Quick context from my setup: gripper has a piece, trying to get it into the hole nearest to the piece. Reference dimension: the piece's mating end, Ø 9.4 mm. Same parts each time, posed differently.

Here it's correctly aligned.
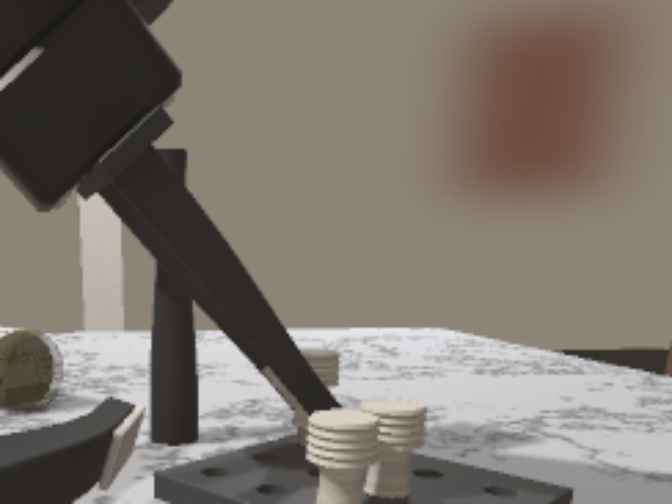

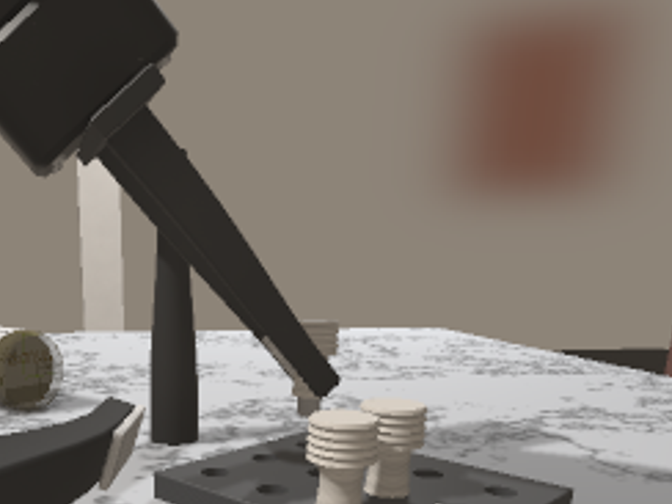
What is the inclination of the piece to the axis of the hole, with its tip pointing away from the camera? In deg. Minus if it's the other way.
-2
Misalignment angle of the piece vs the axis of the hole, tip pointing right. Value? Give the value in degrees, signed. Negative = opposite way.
1
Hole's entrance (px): [308, 445]

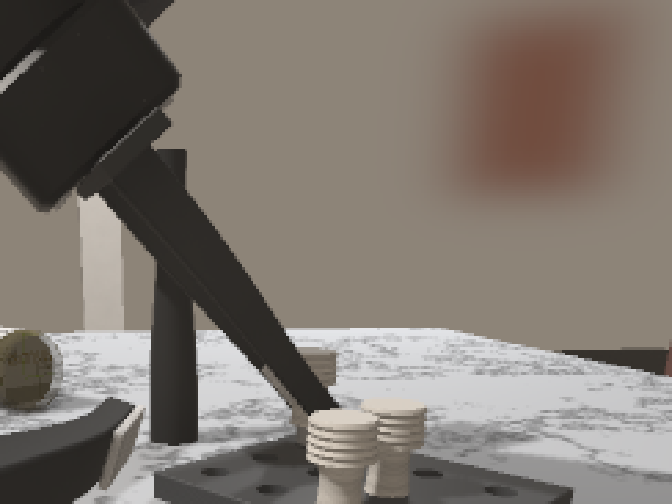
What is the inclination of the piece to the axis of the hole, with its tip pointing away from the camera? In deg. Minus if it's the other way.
0
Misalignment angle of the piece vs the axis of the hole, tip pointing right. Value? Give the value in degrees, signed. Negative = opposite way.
0
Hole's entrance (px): [308, 445]

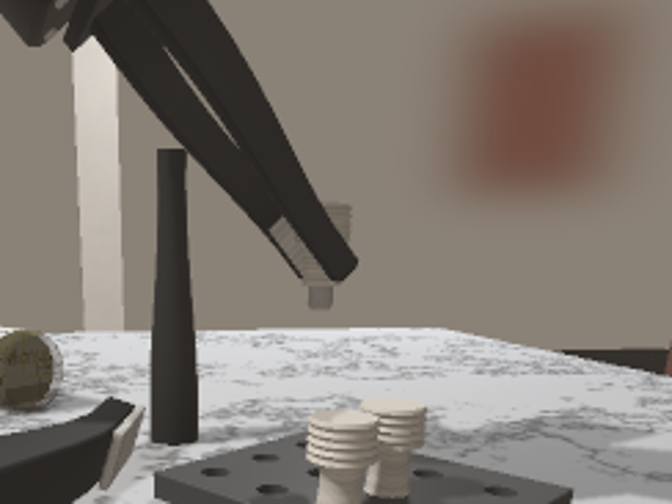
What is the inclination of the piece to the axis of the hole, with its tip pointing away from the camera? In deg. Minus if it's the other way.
0
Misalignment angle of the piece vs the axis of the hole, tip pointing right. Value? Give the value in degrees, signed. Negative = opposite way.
1
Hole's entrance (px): [308, 445]

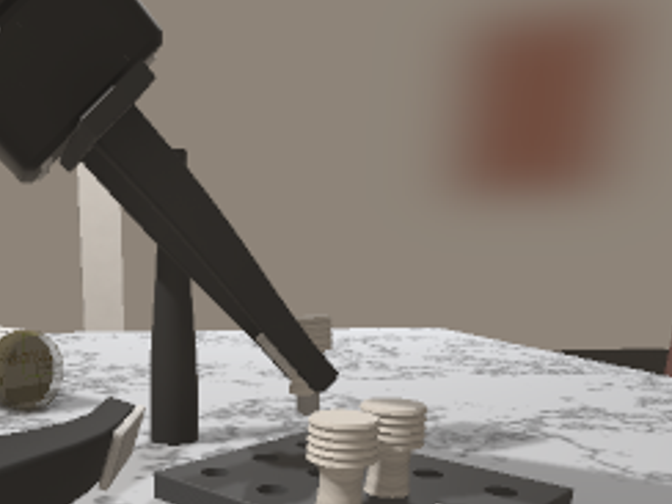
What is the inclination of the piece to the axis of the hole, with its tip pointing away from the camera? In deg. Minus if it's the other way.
-3
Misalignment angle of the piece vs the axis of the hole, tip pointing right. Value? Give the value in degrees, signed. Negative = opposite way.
5
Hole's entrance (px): [308, 445]

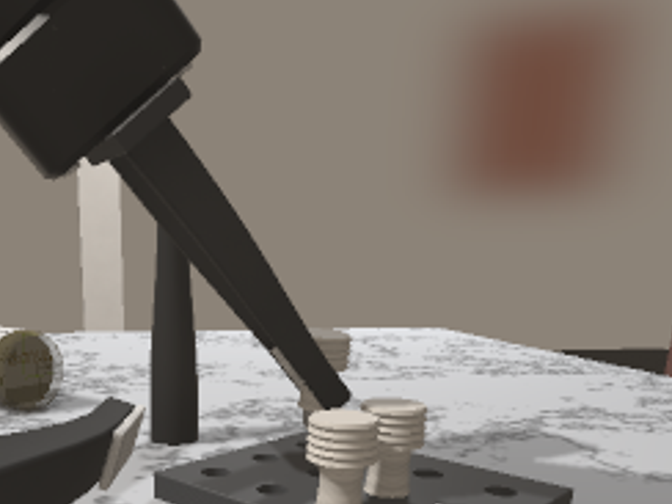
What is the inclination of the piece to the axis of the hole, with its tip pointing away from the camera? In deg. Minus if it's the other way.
4
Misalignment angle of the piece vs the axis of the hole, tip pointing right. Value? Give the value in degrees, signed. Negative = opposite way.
-3
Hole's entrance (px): [308, 445]

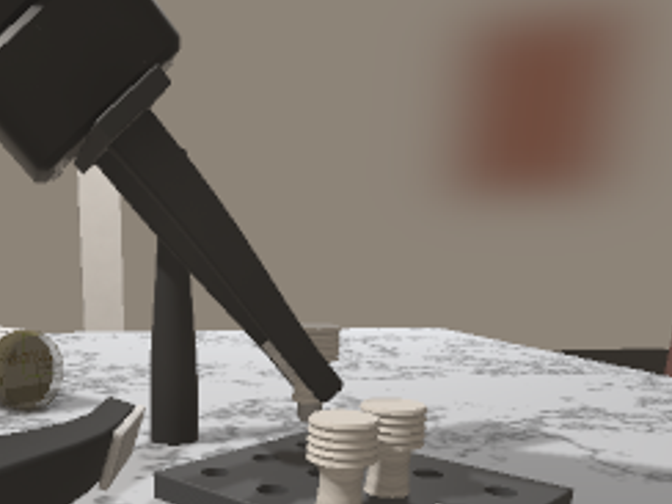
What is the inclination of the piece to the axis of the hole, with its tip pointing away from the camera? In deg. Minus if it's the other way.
0
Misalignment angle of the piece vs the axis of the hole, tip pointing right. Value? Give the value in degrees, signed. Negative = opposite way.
0
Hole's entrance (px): [308, 445]

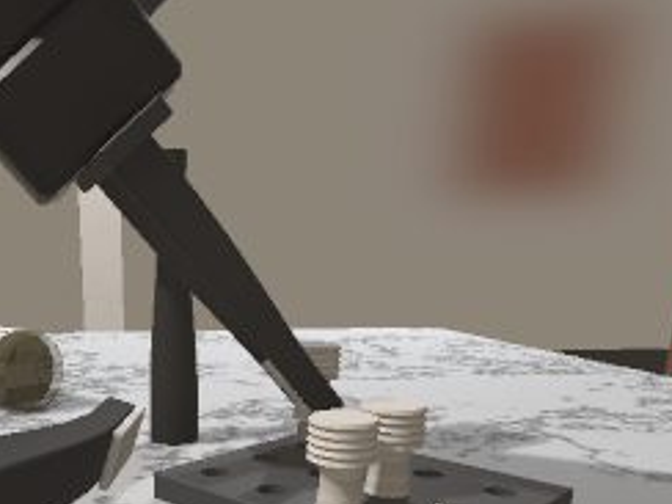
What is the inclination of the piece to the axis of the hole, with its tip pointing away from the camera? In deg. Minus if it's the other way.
0
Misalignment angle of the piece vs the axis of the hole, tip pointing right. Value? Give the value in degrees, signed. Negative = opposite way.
0
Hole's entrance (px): [308, 445]
